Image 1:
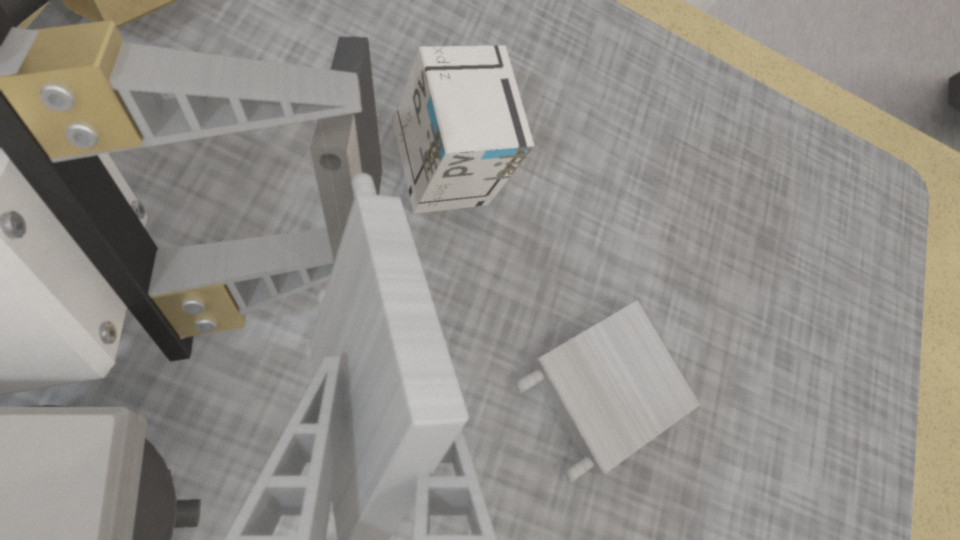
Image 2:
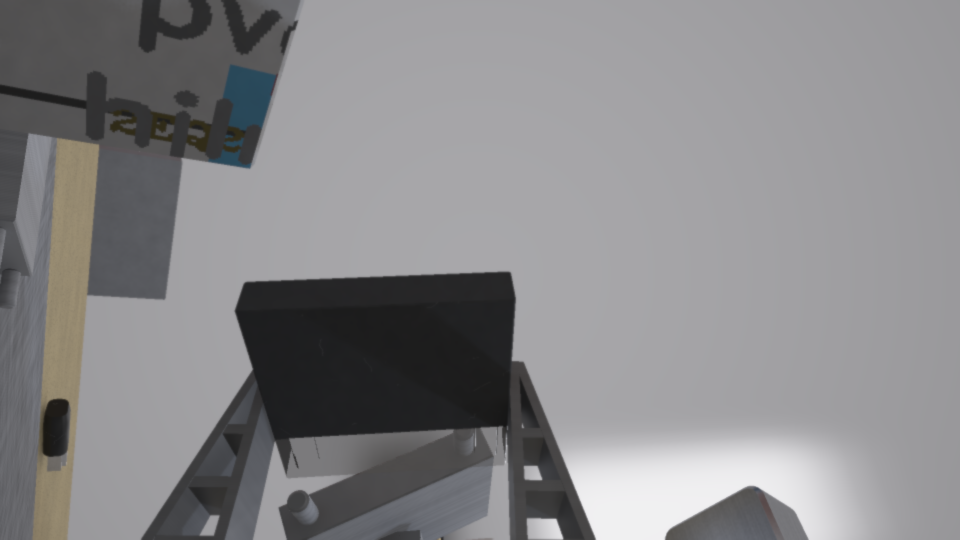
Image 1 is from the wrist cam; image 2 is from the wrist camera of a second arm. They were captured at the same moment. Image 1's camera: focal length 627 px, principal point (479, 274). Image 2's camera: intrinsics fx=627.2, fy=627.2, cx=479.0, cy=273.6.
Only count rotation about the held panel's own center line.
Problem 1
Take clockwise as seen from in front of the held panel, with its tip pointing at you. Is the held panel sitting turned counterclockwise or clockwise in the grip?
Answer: counterclockwise

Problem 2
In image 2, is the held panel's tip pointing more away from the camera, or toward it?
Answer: toward

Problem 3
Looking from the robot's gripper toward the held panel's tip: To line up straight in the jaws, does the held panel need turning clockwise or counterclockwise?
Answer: counterclockwise
